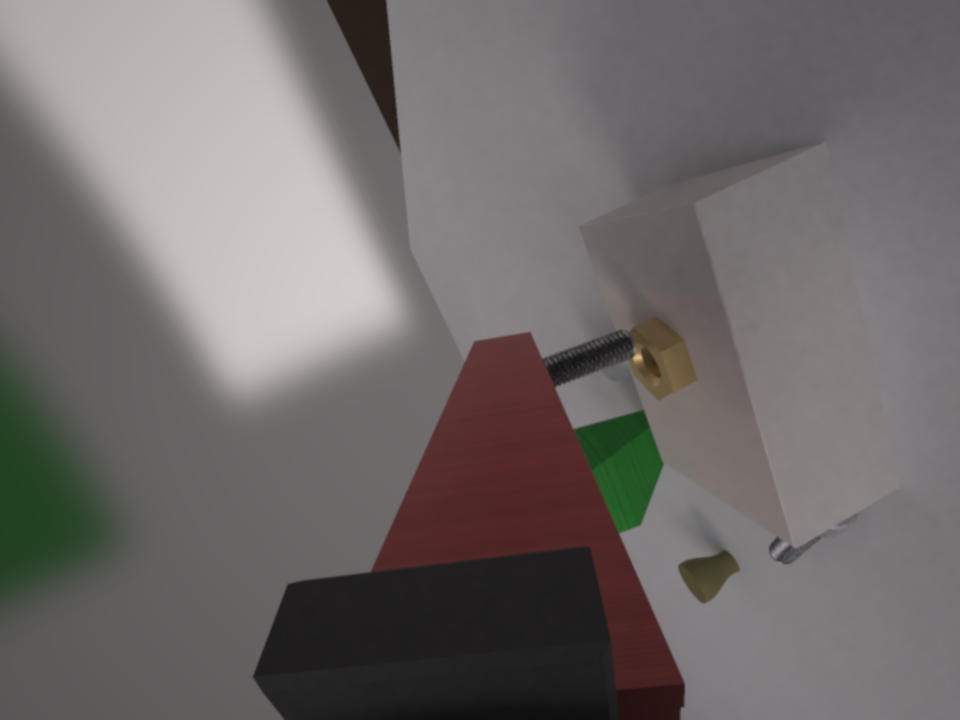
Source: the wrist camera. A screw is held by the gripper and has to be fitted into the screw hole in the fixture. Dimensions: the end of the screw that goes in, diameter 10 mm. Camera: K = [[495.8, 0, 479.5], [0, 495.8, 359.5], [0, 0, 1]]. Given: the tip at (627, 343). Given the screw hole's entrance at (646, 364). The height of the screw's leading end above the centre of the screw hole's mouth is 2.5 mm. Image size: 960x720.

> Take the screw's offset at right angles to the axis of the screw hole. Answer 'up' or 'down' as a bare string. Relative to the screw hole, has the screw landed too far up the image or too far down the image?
up
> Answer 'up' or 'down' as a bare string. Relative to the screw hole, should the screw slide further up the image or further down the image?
down
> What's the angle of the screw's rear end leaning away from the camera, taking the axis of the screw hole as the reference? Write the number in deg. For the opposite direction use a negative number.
-5
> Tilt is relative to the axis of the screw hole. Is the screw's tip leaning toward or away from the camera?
It's leaning away from the camera.
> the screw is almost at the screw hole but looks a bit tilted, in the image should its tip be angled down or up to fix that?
its tip should be angled up.
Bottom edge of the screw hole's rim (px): (654, 380)
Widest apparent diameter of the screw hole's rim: 35 px
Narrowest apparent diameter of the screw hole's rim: 14 px
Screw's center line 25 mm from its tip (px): (556, 369)
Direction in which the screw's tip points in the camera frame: [0.92, -0.33, 0.20]
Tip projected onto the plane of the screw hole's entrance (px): (634, 340)
